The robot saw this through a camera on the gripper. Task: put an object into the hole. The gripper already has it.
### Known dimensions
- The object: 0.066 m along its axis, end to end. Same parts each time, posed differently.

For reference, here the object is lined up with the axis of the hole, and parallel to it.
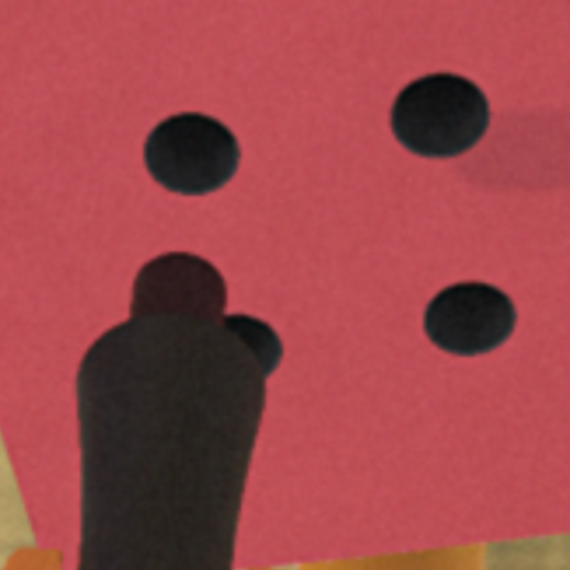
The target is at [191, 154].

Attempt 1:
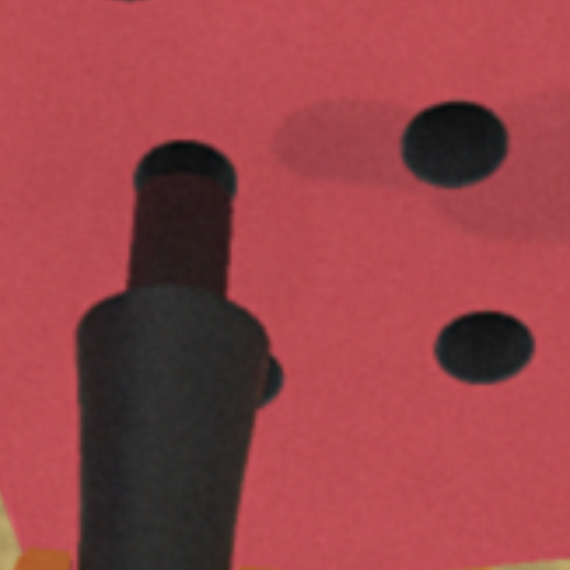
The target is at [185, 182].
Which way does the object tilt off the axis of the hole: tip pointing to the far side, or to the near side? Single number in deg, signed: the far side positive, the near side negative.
-12.9

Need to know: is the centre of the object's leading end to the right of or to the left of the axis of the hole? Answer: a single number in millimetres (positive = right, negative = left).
0

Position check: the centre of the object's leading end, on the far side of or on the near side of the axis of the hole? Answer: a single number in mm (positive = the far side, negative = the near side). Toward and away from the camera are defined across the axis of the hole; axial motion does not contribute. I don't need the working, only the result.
-5
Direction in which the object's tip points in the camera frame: [0.08, -0.86, 0.51]
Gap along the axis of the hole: 9 mm

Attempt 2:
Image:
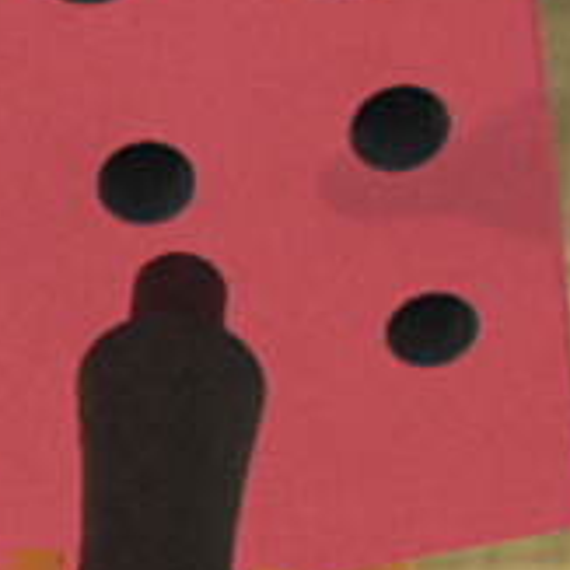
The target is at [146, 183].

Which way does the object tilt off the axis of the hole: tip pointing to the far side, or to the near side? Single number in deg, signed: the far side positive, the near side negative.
1.1

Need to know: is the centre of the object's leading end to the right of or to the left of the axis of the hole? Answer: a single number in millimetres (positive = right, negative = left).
2

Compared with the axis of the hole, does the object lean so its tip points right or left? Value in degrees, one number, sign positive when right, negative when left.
6.7

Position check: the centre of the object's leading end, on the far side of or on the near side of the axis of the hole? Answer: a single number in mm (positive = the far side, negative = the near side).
2
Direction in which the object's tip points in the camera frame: [0.08, -0.66, 0.75]
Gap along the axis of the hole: 15 mm

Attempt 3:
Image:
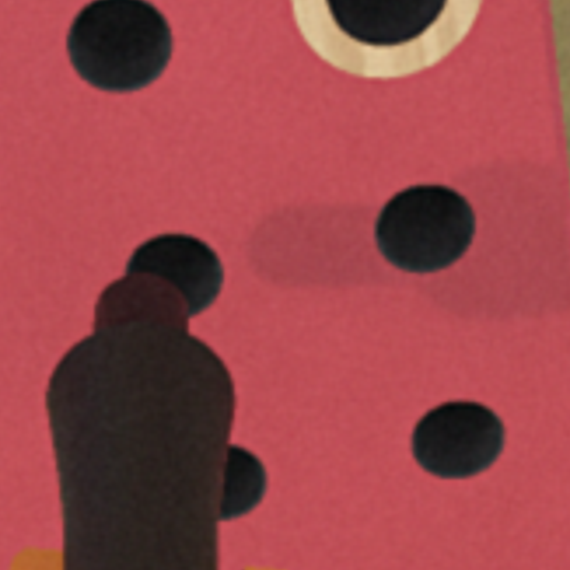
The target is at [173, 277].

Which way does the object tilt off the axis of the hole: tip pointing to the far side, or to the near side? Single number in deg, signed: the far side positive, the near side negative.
-2.2

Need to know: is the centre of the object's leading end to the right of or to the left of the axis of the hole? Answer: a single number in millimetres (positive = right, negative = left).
-3

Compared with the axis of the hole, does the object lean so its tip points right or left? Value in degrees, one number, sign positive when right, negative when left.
0.3

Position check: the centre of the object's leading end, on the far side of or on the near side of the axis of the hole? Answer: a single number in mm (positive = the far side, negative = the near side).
-3
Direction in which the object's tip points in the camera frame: [0.01, -0.60, 0.80]
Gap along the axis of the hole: 11 mm

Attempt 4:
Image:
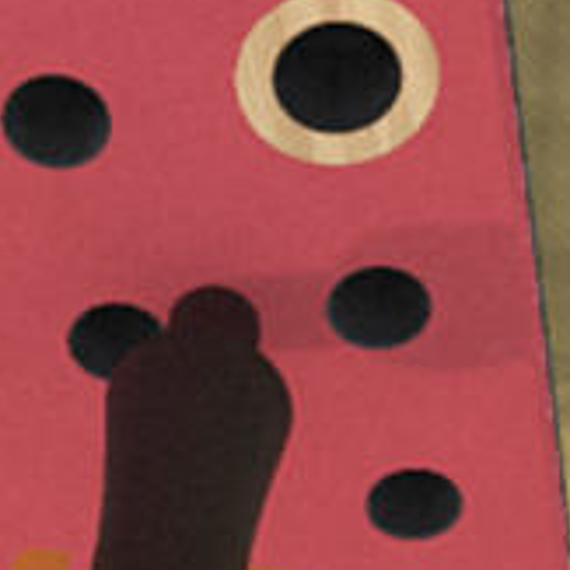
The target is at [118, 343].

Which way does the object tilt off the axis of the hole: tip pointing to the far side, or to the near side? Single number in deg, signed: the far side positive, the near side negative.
6.9

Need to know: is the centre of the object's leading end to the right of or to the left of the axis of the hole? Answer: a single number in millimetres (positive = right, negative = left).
9

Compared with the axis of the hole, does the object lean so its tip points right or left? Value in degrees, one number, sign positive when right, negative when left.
3.6

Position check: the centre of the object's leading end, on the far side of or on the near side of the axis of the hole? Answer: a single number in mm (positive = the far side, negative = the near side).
-4
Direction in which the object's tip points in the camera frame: [0.13, -0.57, 0.81]
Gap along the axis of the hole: 1 mm

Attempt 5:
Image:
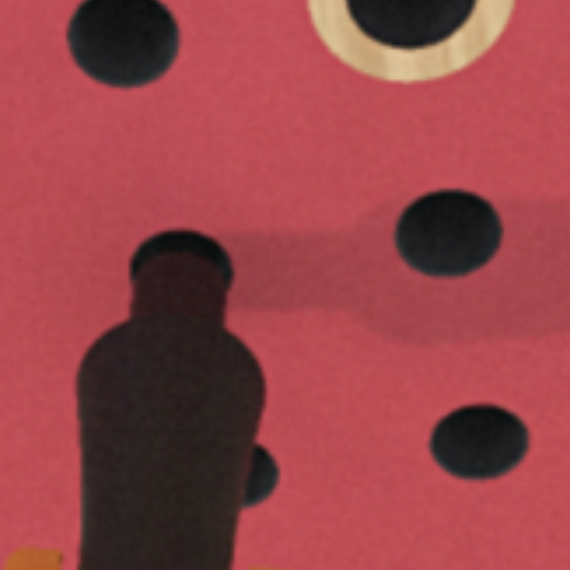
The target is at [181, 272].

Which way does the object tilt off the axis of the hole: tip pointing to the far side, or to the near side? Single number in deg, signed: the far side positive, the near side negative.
0.0

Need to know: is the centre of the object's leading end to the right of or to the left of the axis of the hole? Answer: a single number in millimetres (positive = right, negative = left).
0

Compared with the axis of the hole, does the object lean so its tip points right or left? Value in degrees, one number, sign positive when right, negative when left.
0.0

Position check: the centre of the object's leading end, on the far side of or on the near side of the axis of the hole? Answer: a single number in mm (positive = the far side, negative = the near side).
0
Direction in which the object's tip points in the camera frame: [0.08, -0.66, 0.75]
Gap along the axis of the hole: 3 mm

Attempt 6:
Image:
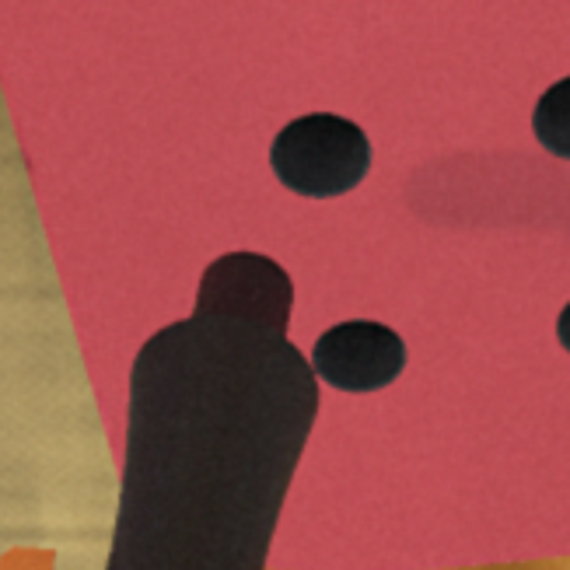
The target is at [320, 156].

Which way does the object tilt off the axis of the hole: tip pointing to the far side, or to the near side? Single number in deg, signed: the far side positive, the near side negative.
0.7

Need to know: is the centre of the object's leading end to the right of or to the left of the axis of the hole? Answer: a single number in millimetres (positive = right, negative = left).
-6

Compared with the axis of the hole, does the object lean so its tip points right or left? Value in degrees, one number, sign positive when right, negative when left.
5.8

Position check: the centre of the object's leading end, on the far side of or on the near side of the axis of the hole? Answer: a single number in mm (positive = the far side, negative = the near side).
4
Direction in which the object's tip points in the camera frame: [0.18, -0.67, 0.72]
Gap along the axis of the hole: 15 mm

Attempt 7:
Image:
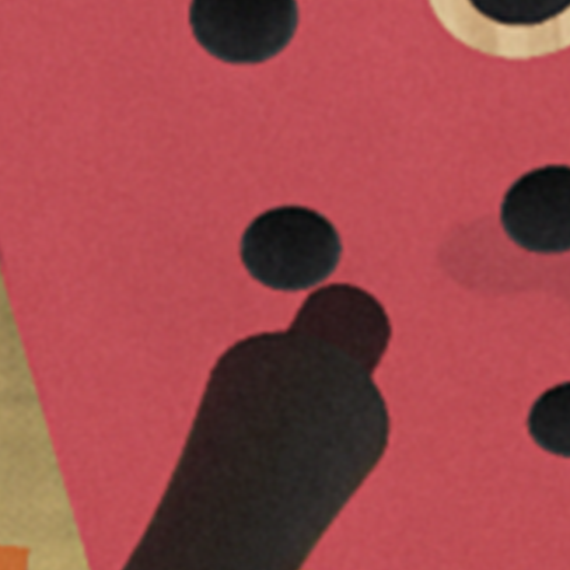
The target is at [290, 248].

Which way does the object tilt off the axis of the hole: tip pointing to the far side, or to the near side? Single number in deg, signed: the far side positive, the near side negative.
1.9

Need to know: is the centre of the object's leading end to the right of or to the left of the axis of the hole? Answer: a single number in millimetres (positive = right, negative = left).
5

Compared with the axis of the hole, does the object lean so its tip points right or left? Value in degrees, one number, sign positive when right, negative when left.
16.9

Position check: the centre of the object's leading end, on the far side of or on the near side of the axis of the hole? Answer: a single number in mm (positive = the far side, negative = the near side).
1
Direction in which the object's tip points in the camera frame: [0.36, -0.58, 0.73]
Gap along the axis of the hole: 11 mm
